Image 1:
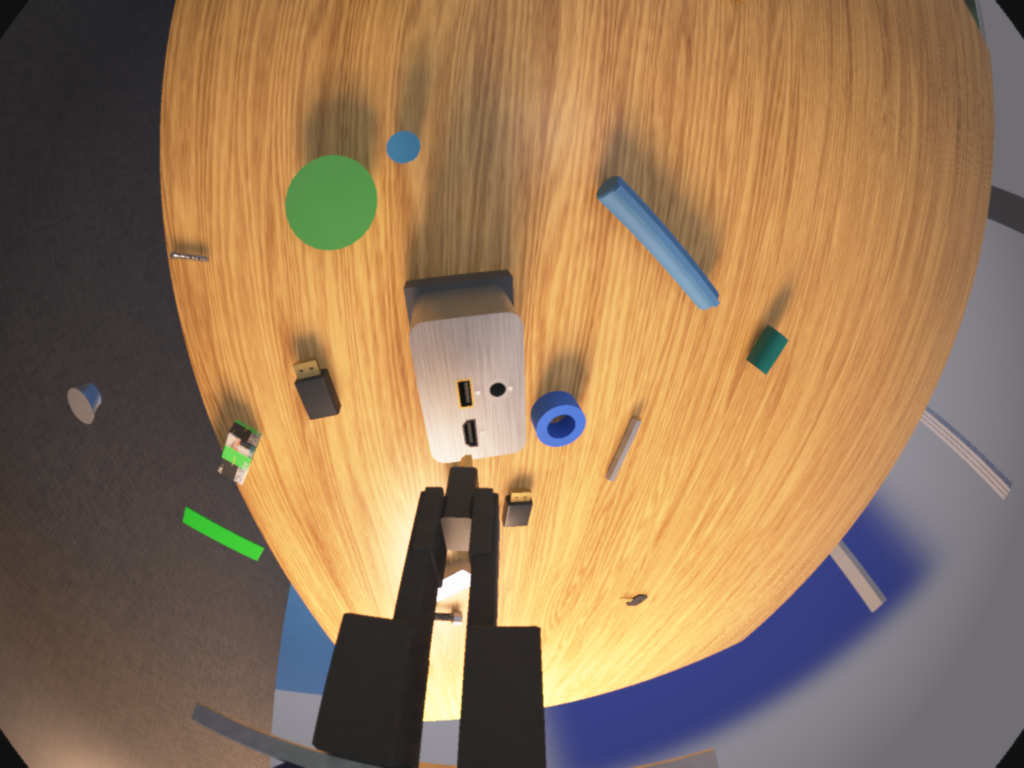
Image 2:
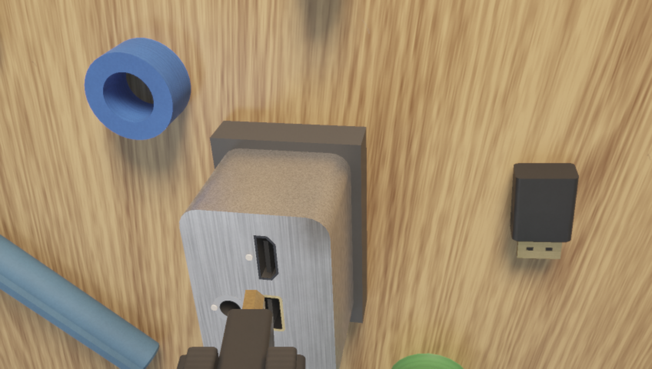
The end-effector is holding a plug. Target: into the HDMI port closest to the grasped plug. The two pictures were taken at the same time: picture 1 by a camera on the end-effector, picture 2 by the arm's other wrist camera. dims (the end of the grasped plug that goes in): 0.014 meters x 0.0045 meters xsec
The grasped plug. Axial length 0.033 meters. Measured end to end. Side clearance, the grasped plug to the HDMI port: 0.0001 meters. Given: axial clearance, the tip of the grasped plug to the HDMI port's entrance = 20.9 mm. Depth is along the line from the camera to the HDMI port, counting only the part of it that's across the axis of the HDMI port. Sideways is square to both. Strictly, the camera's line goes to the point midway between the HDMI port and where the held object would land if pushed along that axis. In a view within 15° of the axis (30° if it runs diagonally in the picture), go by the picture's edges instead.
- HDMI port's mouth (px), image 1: (470, 433)
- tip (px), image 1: (467, 467)
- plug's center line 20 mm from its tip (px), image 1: (462, 505)
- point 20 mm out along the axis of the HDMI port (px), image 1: (475, 464)
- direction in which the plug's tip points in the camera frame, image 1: [0.00, -0.51, 0.86]
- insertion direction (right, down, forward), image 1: [-0.18, -0.50, 0.84]
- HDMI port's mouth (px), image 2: (266, 258)
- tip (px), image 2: (256, 310)
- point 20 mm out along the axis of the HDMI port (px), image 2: (245, 306)
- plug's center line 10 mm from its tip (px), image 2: (252, 339)
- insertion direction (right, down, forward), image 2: [0.18, -0.51, 0.84]
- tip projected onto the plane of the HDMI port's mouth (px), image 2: (277, 259)
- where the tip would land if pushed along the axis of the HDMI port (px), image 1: (463, 435)

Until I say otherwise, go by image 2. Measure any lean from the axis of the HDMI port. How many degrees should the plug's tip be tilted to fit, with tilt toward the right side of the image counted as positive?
10°

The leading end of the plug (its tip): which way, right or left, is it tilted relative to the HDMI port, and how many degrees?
Left, 10°

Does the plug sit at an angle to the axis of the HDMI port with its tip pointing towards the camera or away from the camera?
away

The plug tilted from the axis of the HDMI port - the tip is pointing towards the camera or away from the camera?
away

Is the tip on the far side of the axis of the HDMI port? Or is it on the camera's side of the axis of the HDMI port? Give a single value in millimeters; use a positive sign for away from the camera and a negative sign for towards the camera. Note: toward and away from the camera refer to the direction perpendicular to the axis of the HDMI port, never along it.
-1.4

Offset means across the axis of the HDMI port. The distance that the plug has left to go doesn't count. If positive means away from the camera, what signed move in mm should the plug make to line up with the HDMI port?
+1.4 mm

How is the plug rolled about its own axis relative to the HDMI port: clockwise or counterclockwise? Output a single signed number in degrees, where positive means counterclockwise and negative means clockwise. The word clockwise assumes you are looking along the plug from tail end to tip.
-2

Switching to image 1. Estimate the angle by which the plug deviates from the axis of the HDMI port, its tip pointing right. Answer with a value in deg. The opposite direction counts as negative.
11

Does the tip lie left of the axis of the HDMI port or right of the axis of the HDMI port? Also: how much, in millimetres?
3.2 mm left

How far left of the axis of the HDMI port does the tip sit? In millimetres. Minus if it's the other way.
3.2
